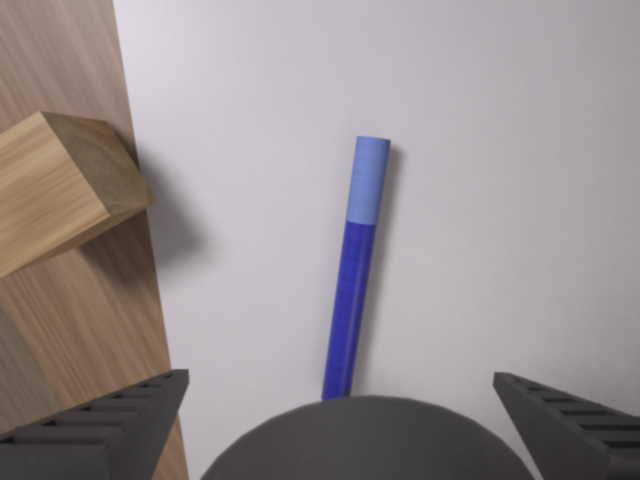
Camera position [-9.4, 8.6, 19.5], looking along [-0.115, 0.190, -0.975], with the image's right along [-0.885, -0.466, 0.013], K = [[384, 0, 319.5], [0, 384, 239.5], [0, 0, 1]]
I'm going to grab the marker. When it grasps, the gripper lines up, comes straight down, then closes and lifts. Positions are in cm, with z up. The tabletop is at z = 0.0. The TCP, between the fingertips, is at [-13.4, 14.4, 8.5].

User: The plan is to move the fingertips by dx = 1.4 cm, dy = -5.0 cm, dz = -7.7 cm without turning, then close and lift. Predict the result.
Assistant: It's held firmly, and lifts cleanly.

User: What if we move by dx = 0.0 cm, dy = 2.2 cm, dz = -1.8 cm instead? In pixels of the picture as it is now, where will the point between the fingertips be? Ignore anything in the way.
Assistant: [311, 395]

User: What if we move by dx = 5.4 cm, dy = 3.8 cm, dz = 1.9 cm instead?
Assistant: [108, 445]

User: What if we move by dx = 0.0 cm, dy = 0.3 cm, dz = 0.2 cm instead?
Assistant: [337, 389]

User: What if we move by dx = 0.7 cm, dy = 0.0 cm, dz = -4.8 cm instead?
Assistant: [320, 308]
